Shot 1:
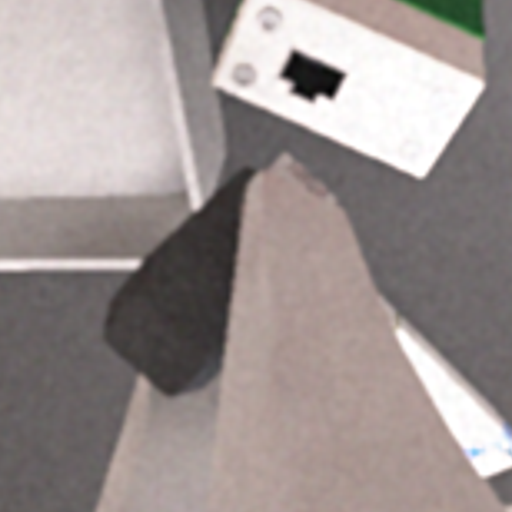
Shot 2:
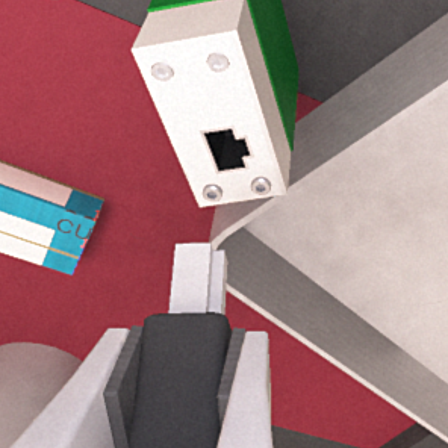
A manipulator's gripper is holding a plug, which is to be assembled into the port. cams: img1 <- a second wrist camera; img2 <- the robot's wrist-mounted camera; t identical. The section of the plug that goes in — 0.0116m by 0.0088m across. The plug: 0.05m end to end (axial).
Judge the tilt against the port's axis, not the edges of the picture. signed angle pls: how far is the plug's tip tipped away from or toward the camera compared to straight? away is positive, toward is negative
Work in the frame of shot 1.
+5.5°
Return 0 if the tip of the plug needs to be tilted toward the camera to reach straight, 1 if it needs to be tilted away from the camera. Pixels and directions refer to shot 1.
0
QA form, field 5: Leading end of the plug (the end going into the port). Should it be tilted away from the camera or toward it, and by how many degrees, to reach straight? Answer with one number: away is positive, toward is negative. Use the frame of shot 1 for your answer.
-5.5°
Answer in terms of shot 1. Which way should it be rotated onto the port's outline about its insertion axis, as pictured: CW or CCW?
CCW
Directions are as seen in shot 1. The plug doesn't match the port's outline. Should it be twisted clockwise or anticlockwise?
anticlockwise
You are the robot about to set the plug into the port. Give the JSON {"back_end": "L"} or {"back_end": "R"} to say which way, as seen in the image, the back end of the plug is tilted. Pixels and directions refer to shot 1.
{"back_end": "L"}
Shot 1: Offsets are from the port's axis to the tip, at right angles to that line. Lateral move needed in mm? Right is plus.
-2 mm
